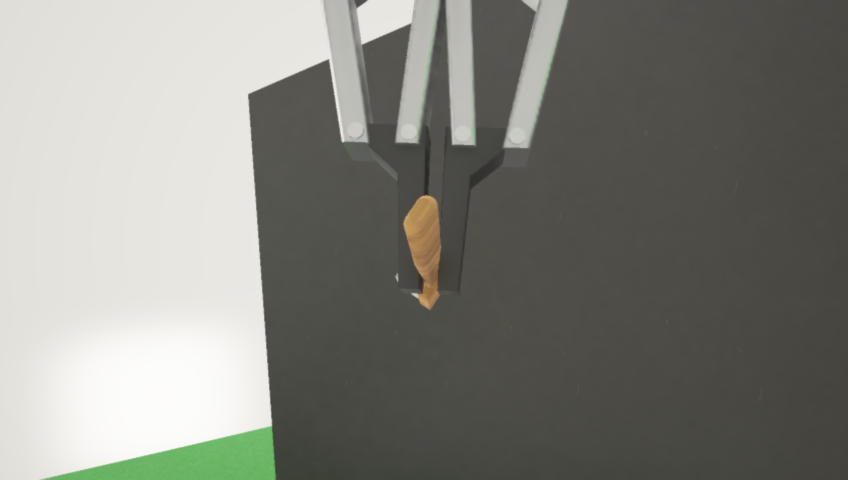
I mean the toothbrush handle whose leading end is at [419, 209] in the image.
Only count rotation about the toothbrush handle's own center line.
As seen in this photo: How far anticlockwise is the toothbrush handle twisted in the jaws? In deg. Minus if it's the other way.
-30

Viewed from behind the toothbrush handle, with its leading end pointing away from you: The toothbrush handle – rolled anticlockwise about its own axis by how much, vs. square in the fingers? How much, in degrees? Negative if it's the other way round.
30

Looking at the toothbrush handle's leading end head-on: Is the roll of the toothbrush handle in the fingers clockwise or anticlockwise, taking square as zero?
Clockwise

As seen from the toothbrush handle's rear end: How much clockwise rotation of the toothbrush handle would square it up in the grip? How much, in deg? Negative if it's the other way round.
30
